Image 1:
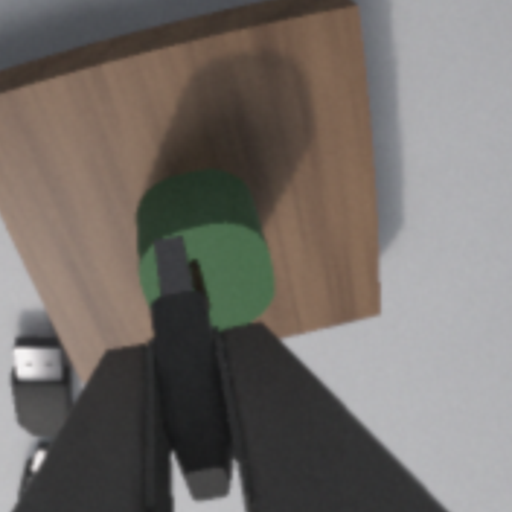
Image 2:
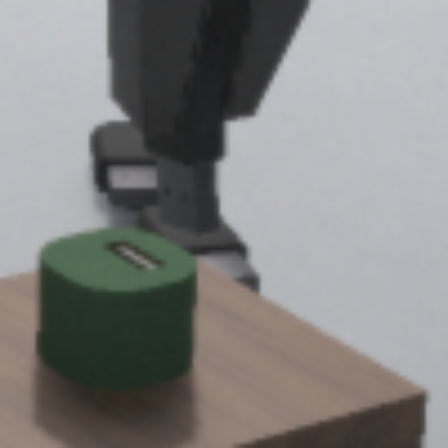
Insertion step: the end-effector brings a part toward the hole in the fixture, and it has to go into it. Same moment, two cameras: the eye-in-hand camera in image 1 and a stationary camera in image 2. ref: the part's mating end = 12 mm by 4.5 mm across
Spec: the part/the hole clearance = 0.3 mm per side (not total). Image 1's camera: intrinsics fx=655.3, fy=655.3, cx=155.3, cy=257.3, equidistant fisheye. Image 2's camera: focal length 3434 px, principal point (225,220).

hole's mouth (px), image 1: (191,287)
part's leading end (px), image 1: (174,263)
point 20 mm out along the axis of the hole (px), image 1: (203,369)
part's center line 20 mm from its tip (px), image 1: (190,372)
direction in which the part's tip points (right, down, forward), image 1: [-0.10, -0.73, 0.67]
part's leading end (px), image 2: (190,226)
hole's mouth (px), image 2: (133,255)
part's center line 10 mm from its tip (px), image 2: (186,167)
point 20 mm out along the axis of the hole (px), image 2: (137,144)
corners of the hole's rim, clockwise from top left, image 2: (100,245), (124,239), (167,264), (142,270)
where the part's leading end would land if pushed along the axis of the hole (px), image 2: (187,284)
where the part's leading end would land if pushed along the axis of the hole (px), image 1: (169,224)

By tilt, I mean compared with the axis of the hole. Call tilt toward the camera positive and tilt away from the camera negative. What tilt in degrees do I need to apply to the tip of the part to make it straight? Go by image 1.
-10°

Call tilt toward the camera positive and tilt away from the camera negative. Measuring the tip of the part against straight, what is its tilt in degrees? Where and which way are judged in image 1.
+10°

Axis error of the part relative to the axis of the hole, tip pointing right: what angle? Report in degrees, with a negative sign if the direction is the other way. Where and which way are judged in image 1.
-1

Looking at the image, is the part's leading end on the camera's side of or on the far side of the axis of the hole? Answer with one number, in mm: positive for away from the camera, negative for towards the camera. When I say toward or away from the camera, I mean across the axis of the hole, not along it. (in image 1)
-14.5

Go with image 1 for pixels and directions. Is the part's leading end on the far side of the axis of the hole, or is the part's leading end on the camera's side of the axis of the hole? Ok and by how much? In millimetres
14.5 mm to the camera's side

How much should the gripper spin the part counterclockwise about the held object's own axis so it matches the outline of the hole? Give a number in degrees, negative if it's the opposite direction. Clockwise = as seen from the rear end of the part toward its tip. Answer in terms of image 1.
+4

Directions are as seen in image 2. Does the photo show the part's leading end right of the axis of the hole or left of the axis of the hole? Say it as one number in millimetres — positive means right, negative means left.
+9.2

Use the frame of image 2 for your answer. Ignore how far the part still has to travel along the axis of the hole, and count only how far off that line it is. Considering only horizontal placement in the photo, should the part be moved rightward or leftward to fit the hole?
It should be moved leftward.
